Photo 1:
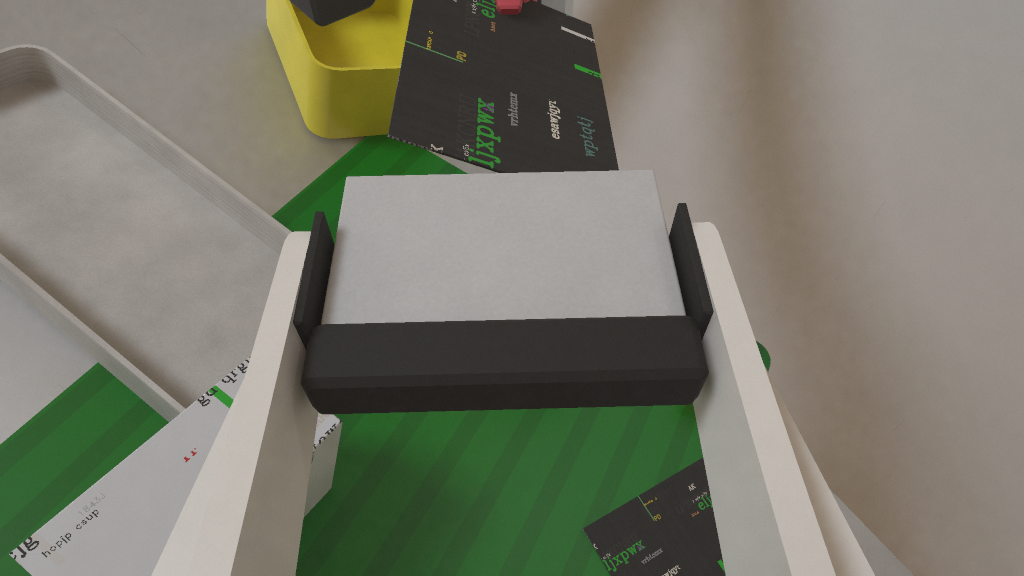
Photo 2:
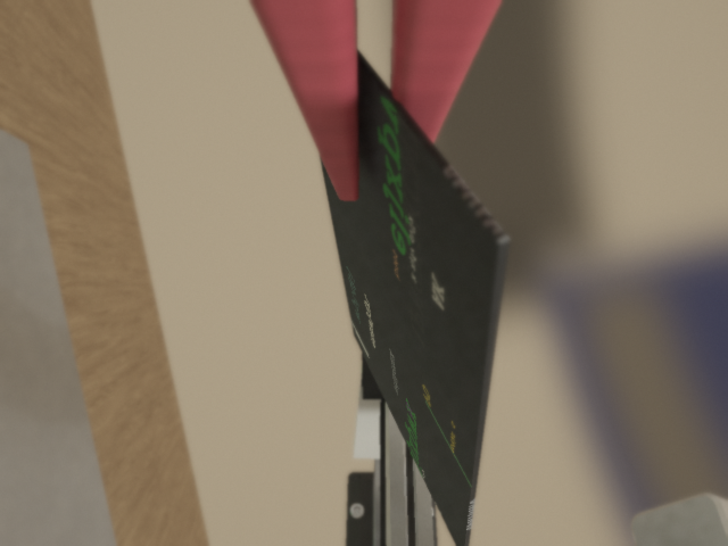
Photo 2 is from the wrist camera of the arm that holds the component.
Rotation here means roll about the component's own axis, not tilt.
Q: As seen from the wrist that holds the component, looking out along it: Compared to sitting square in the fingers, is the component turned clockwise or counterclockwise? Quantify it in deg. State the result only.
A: 23° counterclockwise

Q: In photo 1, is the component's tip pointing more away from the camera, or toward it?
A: toward

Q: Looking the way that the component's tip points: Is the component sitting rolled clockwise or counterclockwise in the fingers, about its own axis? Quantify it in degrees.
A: 23° counterclockwise

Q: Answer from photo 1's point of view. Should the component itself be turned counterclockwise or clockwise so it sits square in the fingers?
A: counterclockwise

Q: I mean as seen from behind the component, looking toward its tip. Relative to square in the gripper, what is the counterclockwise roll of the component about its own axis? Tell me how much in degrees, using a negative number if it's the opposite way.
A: 23
